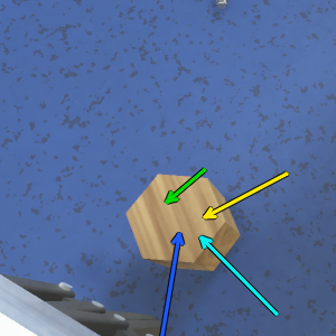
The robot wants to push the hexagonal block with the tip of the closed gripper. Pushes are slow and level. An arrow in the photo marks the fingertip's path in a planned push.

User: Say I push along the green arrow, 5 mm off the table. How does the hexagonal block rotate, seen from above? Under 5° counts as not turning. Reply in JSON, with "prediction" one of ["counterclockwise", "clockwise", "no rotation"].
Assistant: {"prediction": "counterclockwise"}
